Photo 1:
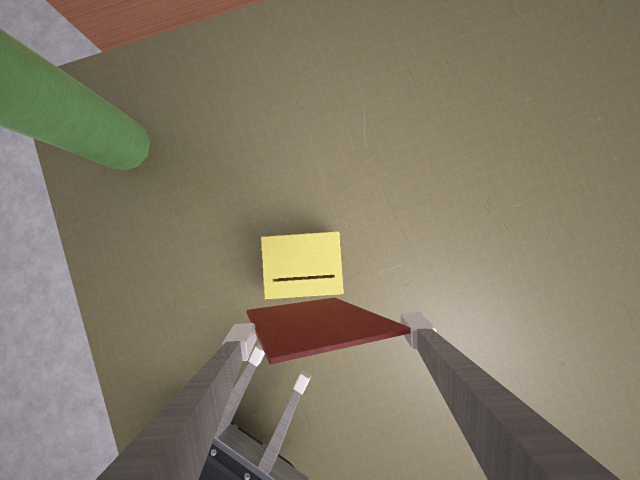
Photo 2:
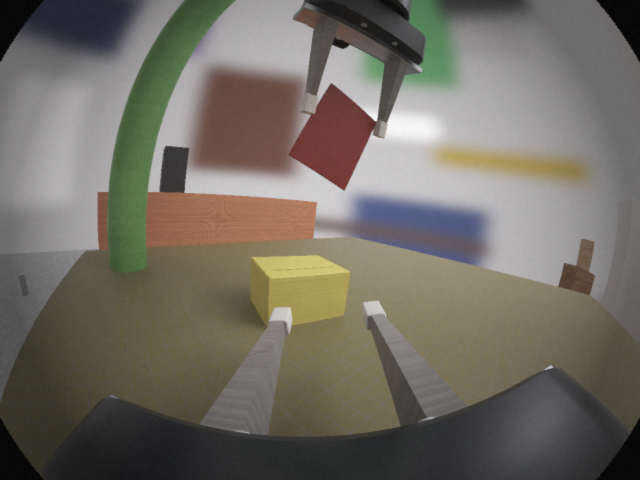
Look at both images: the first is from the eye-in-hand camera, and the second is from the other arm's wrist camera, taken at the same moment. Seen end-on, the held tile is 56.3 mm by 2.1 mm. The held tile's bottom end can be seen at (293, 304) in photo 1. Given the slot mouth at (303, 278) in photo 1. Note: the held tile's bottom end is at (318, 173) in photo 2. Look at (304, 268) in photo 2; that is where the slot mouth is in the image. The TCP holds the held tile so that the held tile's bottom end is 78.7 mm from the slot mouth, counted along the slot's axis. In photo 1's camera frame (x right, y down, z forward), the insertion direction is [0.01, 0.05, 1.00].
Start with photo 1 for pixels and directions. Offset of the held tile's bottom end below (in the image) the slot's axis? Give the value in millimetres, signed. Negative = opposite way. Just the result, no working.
+9
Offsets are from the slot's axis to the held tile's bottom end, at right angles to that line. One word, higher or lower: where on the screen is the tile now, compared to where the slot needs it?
lower
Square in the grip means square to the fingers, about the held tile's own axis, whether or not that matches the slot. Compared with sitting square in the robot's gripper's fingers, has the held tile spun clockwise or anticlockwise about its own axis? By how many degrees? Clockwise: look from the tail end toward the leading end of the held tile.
0°
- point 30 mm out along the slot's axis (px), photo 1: (300, 281)
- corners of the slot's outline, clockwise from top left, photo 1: (272, 278), (334, 274), (334, 277), (272, 281)
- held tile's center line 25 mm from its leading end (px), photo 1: (305, 313)
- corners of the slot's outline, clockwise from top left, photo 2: (272, 269), (331, 266), (333, 266), (273, 270)
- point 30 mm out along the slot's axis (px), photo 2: (308, 233)
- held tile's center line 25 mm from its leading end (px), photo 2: (331, 147)
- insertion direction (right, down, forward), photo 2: [-0.10, 0.98, 0.16]
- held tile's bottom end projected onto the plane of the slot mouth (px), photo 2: (308, 271)
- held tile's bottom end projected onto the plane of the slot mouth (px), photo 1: (302, 288)
